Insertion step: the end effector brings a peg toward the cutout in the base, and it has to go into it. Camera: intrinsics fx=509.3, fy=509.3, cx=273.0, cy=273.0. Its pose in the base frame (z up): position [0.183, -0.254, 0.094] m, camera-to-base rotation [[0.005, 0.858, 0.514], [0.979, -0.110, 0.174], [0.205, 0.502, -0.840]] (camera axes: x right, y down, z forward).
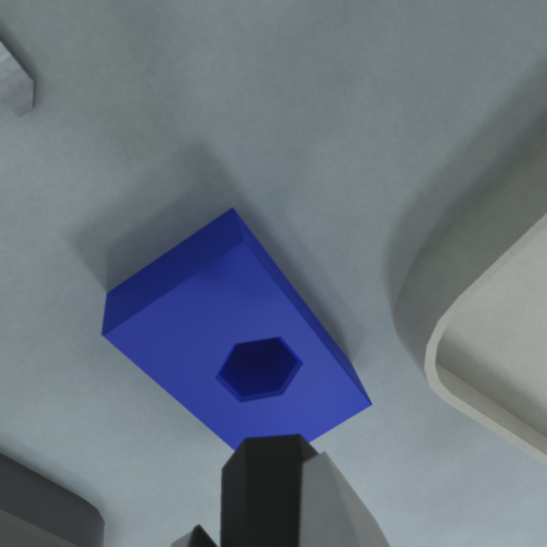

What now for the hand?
Tilt the peg's rear end 9 degrees to the right and 2 degrees nearer to the camera, pivoting on its leading end. Move the peg 1.8 mm to the right and 5.3 mm further from the camera. Then slide it straight in.

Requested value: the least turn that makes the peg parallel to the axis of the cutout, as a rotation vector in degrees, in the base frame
[-8, -4, 0]

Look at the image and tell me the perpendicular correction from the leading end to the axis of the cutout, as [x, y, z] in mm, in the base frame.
[4.9, 2.7, 0.0]
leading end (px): (274, 464)
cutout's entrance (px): (259, 370)
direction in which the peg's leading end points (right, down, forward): [-0.06, -0.57, 0.82]
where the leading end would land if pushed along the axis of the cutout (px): (246, 353)
